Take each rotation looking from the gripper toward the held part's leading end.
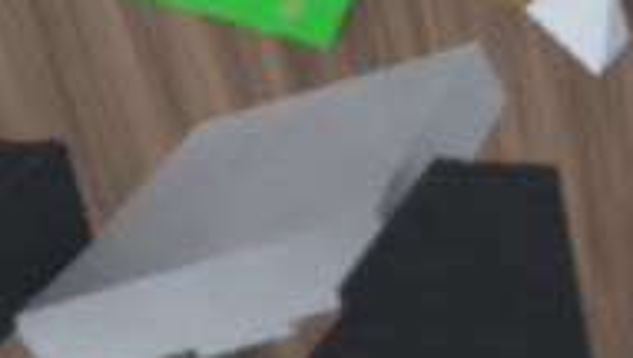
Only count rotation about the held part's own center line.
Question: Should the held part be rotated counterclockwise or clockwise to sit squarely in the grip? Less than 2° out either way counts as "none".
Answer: Clockwise
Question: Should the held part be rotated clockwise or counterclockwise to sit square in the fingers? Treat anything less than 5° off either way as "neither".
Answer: Clockwise
